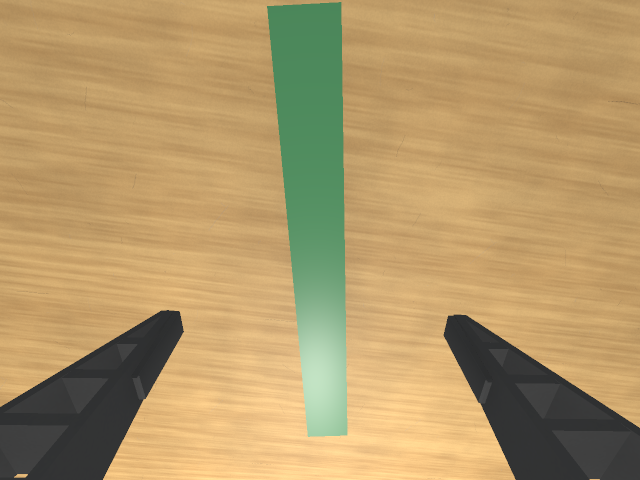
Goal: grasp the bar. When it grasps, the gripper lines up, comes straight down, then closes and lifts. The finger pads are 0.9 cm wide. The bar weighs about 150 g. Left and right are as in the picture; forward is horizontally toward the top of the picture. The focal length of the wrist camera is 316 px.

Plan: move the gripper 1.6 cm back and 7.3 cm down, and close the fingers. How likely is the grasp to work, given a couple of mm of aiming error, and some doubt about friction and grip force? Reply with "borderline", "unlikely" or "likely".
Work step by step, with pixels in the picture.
Open fingertips: (236, 260) and (393, 262)
Their height above the table: 0.8 cm
Way in: clear.
The fingers overlap it by 1.7 cm from their tips.
Width at the pads: 2.8 cm
Once gripped, the pads press on it head-on.
Weight: about 150 g
Center of mass: (319, 274), 0.6 cm horizontally from the middle of where it's gripped
The pads can hold that.
Answer: likely

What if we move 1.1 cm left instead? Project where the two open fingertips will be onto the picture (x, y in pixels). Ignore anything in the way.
(151, 321) and (414, 324)

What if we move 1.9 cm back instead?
(191, 361) and (436, 364)

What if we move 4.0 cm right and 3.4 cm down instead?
(304, 270) and (508, 274)
